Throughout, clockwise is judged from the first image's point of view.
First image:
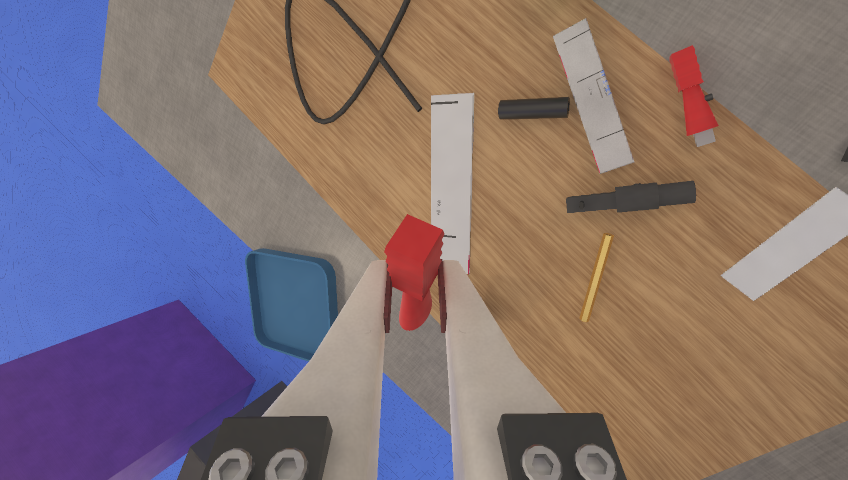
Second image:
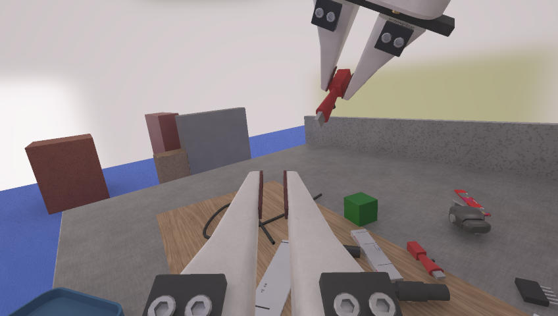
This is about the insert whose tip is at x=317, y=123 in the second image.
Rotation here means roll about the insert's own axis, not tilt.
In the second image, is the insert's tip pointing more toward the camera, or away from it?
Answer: toward

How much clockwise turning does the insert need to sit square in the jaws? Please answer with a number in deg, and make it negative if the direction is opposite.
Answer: -28
